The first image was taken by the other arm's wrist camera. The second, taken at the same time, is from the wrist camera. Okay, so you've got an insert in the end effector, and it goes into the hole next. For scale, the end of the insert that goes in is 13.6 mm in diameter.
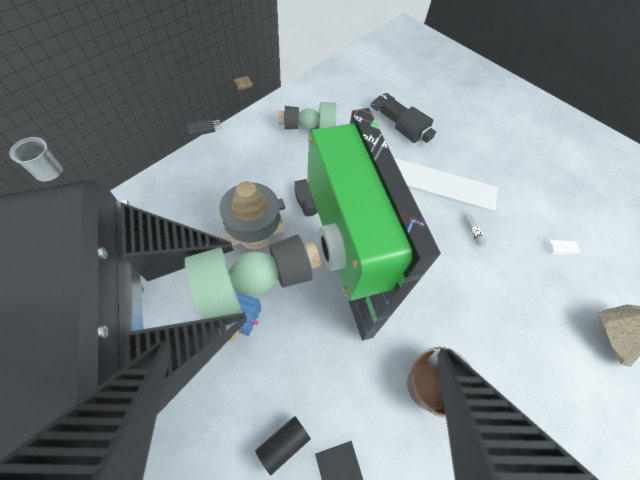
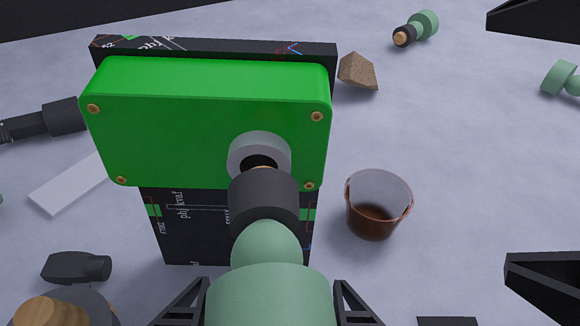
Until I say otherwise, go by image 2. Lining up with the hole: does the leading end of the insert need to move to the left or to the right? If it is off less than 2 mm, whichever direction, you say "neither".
neither

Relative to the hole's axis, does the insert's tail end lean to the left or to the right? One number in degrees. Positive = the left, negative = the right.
-5

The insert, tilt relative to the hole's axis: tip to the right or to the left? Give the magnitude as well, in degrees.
left, 5°
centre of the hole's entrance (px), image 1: (325, 248)
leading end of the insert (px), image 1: (315, 253)
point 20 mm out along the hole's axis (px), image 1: (286, 257)
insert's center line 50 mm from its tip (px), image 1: (216, 285)
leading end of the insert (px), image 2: (262, 178)
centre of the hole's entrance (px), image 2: (258, 168)
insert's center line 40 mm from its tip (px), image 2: (268, 285)
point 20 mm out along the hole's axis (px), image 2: (255, 213)
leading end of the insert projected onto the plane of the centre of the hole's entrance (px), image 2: (263, 167)
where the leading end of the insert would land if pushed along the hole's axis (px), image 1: (326, 251)

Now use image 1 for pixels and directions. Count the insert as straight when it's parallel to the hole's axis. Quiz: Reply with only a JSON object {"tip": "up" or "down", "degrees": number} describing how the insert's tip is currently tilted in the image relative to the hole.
{"tip": "up", "degrees": 5}

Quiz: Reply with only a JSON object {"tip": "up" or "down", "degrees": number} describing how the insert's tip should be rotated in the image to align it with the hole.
{"tip": "down", "degrees": 5}

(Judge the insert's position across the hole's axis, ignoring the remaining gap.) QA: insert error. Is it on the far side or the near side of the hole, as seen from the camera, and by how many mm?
Near side, 1.0 mm

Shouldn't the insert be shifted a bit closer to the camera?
No

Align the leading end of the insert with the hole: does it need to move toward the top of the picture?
yes

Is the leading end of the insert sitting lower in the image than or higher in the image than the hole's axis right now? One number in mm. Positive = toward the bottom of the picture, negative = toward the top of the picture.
+1.3
